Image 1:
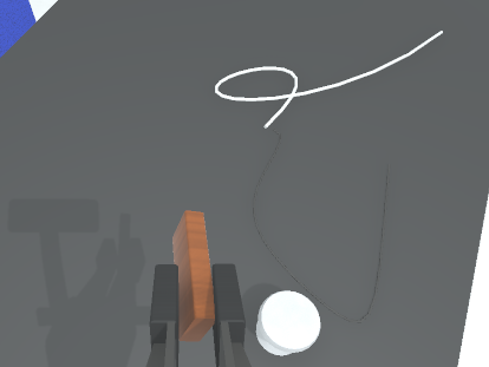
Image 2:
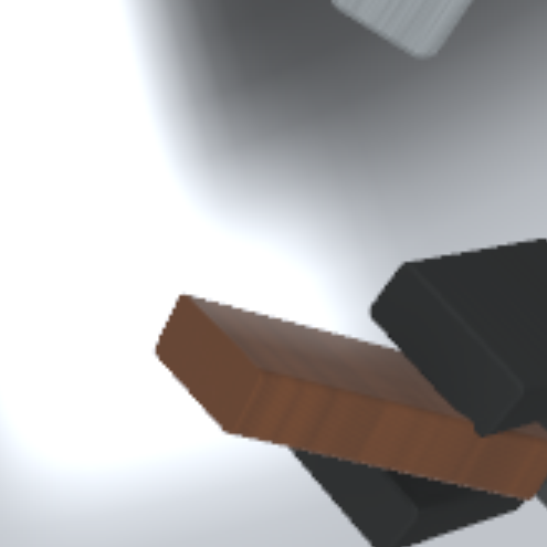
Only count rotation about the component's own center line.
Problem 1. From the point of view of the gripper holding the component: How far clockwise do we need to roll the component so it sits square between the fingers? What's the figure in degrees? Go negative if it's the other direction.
-17
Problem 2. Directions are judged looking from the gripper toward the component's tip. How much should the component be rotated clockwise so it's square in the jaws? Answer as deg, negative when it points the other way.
-17
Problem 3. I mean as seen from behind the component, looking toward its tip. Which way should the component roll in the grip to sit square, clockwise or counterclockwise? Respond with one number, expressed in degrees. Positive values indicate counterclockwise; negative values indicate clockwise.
17
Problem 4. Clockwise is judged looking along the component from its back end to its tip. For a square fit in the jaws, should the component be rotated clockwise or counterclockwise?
counterclockwise
